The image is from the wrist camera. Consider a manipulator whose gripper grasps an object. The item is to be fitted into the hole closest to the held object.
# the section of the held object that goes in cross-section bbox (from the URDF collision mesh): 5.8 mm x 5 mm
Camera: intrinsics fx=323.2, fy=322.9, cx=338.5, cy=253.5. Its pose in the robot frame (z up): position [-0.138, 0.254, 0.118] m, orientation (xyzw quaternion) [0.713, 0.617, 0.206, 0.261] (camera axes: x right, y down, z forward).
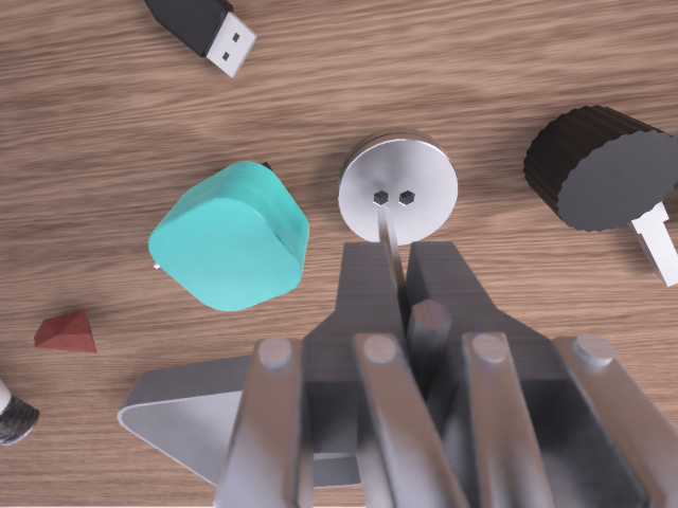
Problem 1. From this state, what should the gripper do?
It's lined up and straight, so push it straight in.

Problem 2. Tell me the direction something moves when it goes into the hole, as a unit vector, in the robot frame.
[0.00, 0.00, -1.00]

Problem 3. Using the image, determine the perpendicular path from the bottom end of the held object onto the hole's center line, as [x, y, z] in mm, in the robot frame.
[-0.1, 0.0, 0.0]

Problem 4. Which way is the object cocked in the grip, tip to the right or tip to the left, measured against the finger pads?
Right
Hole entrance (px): x=381, y=198
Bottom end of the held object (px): x=383, y=211
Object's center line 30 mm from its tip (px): x=392, y=269
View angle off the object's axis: 32 degrees
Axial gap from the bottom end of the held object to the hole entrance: 9.6 mm
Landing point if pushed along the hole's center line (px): x=381, y=198
